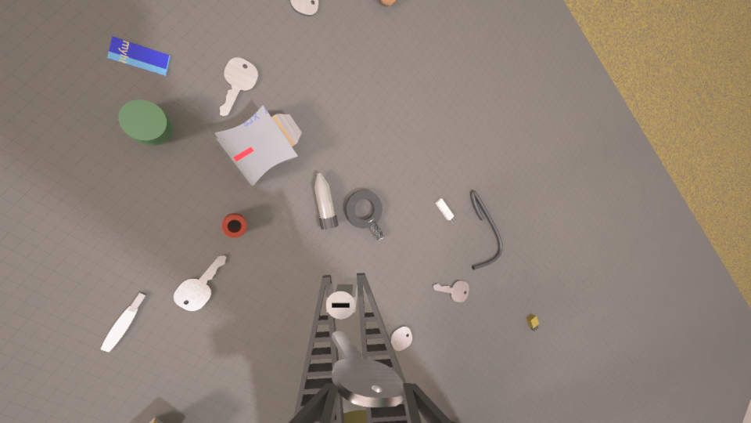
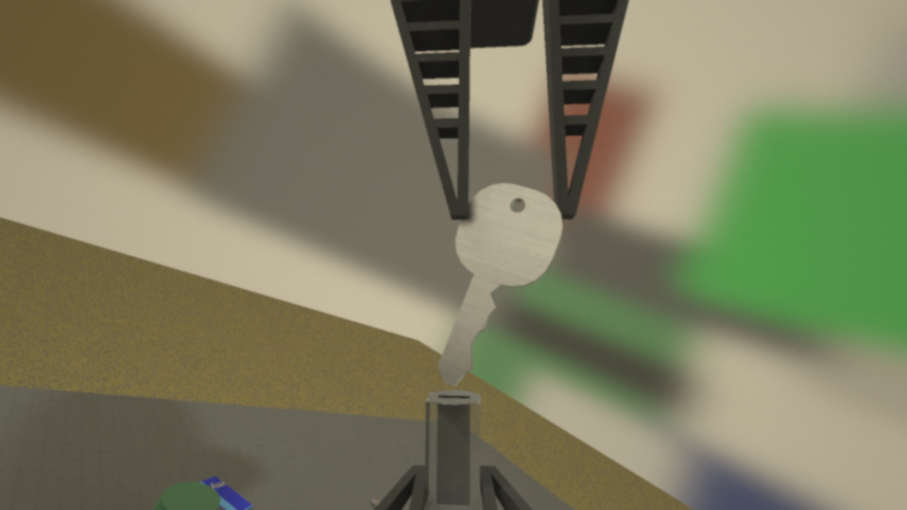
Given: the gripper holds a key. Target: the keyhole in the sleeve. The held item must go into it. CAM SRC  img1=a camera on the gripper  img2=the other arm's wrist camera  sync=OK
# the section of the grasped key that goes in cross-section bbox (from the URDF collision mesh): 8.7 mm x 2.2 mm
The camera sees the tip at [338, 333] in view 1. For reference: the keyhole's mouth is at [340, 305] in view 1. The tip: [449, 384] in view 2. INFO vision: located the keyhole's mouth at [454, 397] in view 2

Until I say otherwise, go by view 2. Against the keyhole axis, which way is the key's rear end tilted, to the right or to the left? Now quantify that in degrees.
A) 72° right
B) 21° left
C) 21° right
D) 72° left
C
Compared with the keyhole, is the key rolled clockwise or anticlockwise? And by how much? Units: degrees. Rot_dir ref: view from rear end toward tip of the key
14° clockwise
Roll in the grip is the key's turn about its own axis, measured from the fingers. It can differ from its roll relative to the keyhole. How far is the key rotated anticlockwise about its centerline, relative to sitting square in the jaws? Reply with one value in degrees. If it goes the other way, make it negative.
-14
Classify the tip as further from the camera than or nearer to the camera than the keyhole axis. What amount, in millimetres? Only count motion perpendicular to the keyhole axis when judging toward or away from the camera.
11.7 mm nearer
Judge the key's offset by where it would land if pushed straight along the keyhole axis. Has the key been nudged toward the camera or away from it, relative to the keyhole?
Toward it
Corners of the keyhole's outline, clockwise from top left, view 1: [331, 302], [349, 302], [349, 307], [331, 307]
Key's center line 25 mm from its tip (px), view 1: [354, 358]
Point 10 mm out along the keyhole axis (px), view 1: [338, 313]
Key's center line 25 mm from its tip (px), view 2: [485, 291]
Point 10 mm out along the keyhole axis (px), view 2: [454, 360]
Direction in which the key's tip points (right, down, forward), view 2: [-0.37, 0.92, -0.09]
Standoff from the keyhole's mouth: 6.3 mm
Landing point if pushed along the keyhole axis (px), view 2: [449, 409]
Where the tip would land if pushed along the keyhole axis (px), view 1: [340, 327]
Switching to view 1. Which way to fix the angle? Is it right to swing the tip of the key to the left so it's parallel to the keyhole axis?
No
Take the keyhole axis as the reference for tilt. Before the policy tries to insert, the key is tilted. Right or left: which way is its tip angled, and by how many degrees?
Left, 20 degrees
